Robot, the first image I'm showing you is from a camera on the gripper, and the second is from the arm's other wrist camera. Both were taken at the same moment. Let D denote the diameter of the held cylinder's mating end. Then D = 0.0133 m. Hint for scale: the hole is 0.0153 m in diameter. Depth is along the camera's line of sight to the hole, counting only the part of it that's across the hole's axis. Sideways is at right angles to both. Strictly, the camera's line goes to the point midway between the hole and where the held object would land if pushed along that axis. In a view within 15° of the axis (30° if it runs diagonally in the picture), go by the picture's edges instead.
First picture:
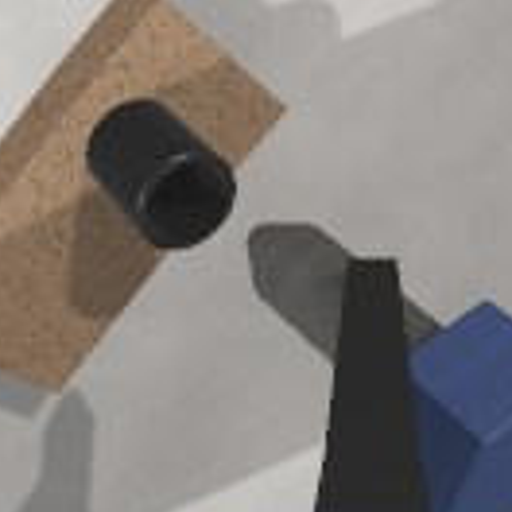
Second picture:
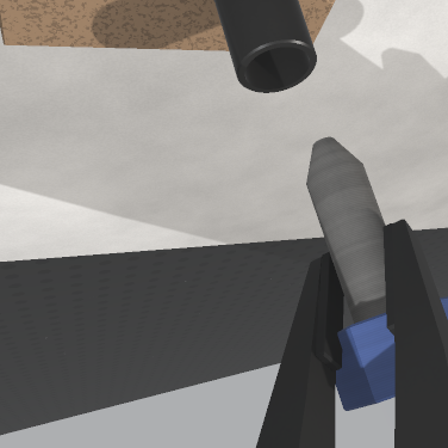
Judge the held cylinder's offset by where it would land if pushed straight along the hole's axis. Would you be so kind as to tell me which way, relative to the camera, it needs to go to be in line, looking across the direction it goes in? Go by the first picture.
Away from the camera
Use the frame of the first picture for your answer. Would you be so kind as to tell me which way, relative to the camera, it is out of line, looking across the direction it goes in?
Toward the camera
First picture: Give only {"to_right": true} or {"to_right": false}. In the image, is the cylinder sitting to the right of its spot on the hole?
{"to_right": true}
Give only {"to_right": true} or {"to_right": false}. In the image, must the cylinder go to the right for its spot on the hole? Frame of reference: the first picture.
{"to_right": false}
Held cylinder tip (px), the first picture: [260, 237]
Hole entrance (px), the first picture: [188, 203]
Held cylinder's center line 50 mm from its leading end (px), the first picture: [490, 434]
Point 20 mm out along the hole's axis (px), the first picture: [246, 264]
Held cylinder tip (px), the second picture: [323, 142]
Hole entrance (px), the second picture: [277, 69]
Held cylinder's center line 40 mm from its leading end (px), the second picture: [383, 311]
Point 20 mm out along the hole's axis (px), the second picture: [302, 146]
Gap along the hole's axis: 20.3 mm
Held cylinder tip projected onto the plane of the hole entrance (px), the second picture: [298, 65]
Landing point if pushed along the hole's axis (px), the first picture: [199, 178]
